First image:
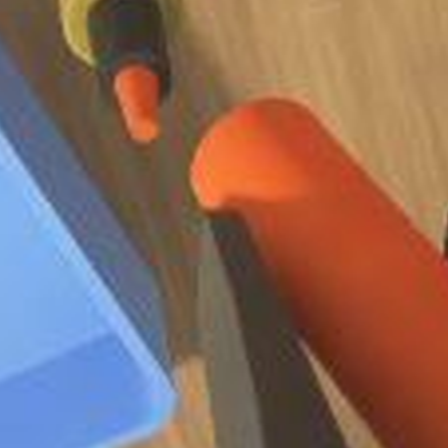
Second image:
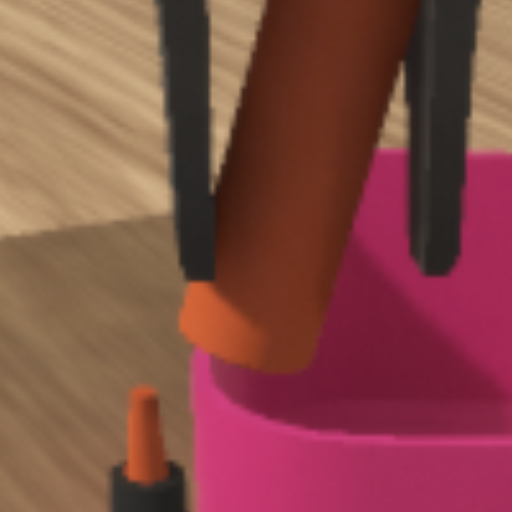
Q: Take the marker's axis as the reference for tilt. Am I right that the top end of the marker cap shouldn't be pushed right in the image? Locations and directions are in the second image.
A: Yes
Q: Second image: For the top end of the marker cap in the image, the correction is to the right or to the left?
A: left
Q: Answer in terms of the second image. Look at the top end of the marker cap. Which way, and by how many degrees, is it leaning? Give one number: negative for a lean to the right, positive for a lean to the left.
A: -16°
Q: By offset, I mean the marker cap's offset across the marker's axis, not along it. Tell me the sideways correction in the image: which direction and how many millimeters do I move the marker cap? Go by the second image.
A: Left, 8.4 mm
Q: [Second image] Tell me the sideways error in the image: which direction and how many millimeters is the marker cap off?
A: Right, 8.4 mm
